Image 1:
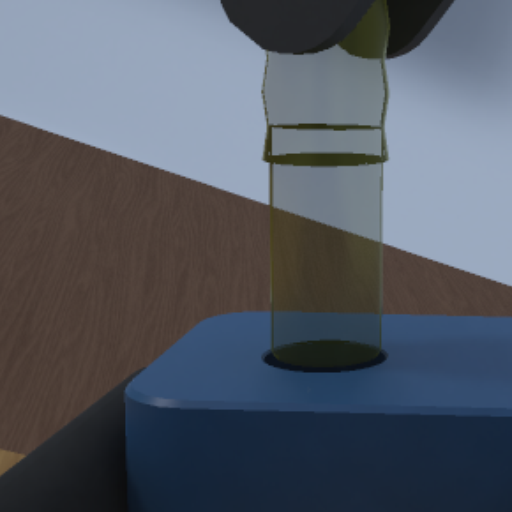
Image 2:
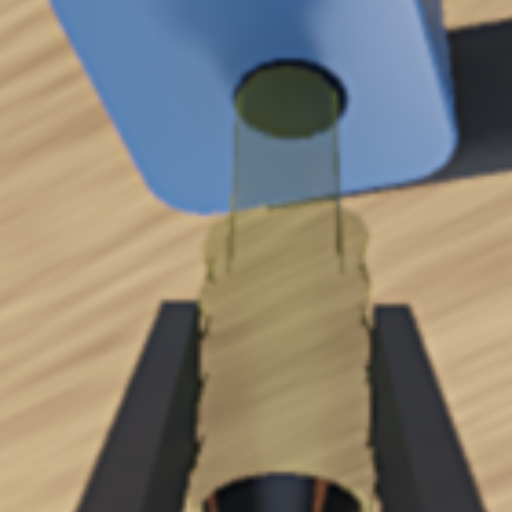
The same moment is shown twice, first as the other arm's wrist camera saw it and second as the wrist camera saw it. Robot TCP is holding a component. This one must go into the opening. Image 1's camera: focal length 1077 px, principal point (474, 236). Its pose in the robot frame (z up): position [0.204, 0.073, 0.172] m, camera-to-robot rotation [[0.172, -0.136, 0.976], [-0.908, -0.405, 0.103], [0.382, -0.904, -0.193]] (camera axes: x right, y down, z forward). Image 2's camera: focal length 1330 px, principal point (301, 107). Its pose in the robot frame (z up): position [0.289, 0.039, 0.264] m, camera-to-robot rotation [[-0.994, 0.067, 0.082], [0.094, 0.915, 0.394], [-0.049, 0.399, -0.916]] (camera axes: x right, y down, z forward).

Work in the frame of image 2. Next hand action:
It's lined up and straight, so guide it straight in.
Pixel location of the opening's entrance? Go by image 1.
(325, 355)
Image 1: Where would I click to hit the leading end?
(326, 352)
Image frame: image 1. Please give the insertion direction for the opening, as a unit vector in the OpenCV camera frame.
[-0.02, 0.99, 0.15]
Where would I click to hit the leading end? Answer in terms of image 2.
(286, 101)
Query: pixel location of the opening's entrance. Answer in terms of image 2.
(290, 100)
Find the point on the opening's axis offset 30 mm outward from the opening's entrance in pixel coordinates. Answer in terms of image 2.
(286, 339)
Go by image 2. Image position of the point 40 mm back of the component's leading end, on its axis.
(283, 441)
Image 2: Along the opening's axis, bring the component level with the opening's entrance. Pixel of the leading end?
(287, 100)
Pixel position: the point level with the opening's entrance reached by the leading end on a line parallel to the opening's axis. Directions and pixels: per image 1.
(326, 354)
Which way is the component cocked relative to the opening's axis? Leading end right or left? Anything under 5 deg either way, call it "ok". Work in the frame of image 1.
ok
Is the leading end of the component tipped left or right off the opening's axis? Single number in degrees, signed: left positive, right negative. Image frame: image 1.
0
